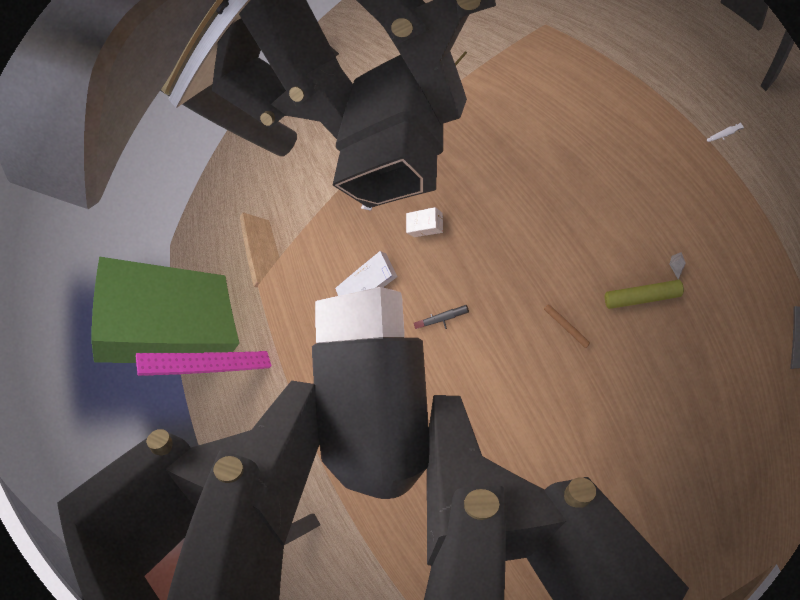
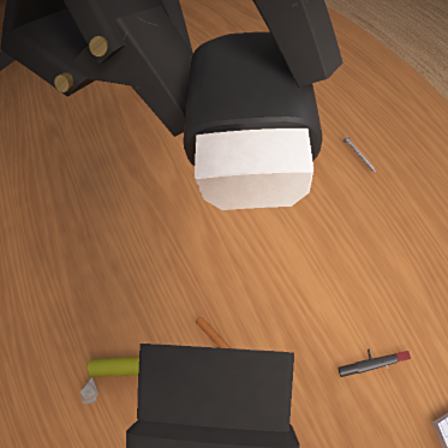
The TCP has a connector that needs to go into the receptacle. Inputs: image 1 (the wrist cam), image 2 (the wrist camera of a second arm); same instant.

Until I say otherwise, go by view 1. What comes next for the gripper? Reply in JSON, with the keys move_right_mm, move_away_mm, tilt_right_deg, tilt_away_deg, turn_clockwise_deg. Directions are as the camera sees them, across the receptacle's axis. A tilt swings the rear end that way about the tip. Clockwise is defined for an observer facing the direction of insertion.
{"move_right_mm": 1.7, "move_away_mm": -3.0, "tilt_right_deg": -8, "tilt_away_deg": 1, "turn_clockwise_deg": -1}
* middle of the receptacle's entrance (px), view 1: [383, 185]
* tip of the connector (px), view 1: [362, 297]
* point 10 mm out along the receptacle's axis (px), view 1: [378, 224]
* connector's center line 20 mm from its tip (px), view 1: [368, 393]
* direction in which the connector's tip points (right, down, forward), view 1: [-0.07, -0.98, 0.18]
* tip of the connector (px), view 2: [255, 192]
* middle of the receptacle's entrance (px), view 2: [220, 348]
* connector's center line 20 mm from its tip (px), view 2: [251, 108]
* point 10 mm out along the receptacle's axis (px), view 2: [225, 281]
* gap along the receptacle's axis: 25.6 mm
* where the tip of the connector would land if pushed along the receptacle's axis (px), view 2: [243, 350]
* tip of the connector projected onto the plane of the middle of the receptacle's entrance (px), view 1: [375, 191]
